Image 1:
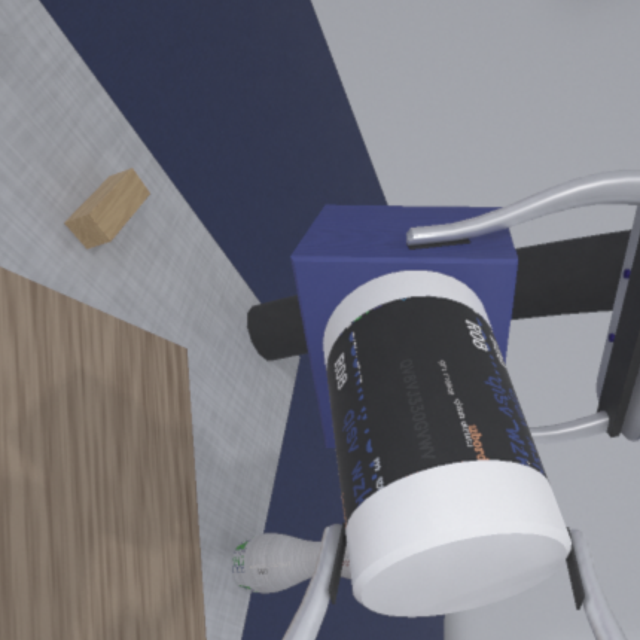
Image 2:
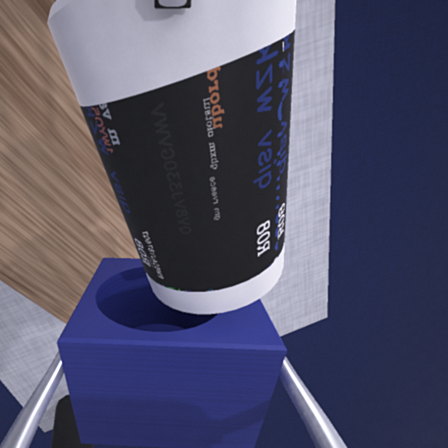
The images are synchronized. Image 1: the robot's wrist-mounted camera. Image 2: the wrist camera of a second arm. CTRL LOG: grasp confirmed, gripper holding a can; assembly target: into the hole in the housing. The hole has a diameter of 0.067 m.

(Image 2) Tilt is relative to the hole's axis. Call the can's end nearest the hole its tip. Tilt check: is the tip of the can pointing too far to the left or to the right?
right
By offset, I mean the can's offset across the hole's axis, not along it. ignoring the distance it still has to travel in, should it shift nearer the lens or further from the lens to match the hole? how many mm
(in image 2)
nearer the lens, 3.2 mm
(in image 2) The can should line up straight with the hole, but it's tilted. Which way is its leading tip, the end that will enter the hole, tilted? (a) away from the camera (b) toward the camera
a
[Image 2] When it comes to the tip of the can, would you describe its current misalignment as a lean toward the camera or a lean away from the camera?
Away
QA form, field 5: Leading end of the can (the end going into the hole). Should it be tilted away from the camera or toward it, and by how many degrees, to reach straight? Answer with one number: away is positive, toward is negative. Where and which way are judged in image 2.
-14°
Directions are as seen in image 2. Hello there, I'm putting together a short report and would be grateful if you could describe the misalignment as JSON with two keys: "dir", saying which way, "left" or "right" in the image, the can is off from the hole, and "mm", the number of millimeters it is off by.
{"dir": "right", "mm": 26.2}
